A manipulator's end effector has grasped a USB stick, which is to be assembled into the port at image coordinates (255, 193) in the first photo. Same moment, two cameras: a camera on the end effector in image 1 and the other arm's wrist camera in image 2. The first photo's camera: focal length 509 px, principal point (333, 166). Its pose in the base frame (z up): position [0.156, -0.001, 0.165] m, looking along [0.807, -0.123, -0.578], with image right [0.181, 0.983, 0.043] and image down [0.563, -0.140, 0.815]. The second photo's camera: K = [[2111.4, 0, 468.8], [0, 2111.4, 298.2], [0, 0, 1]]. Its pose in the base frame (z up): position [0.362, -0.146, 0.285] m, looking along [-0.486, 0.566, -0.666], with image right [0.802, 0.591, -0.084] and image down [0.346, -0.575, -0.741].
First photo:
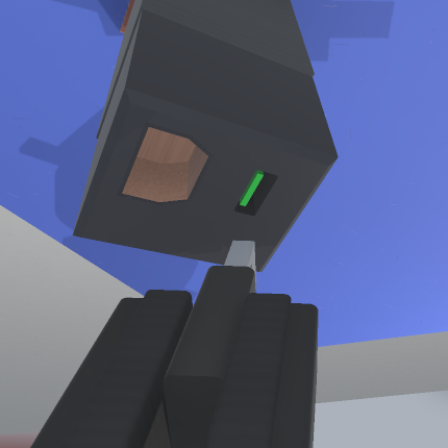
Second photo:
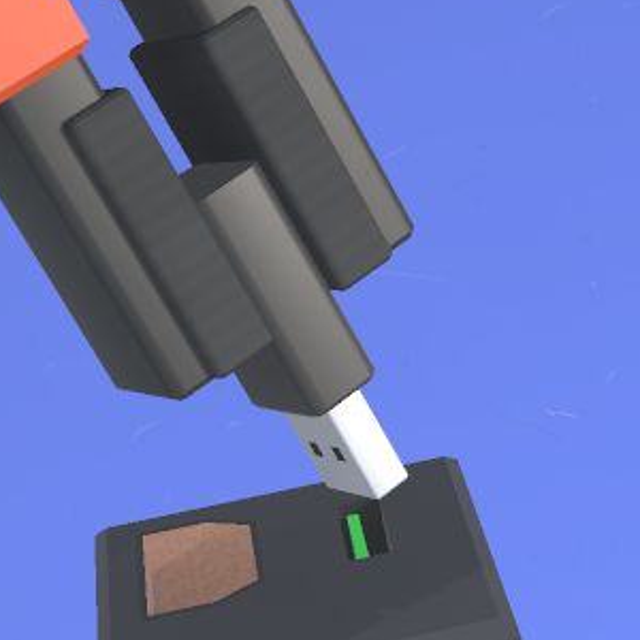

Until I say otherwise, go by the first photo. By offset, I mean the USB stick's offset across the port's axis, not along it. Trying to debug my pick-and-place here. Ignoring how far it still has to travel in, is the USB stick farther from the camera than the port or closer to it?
Farther
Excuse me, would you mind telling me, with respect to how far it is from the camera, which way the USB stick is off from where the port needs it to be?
Too far from the camera
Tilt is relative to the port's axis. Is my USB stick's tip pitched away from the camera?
Yes.
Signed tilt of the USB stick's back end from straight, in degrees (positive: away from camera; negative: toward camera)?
-16°
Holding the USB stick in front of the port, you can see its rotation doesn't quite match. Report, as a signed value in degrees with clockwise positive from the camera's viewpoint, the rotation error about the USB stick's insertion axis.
-26 degrees
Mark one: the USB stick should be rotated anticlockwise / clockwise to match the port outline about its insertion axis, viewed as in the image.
clockwise
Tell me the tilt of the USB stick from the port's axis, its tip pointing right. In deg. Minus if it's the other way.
12
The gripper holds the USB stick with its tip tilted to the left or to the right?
The tip is tilted to the right.
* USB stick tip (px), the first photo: (244, 264)
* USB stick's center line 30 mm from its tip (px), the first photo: (211, 377)
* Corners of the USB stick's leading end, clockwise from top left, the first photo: (232, 239), (254, 240), (256, 288), (235, 287)
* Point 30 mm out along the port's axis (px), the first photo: (269, 312)
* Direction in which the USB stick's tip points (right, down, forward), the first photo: [0.01, -0.41, 0.91]
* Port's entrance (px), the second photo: (364, 528)
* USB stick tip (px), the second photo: (368, 482)
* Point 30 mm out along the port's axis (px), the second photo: (319, 293)
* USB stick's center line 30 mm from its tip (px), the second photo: (231, 248)
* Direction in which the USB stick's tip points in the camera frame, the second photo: [0.46, 0.84, 0.30]
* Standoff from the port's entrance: 11.3 mm
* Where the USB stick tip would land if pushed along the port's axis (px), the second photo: (384, 570)
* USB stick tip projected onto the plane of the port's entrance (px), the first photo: (241, 225)
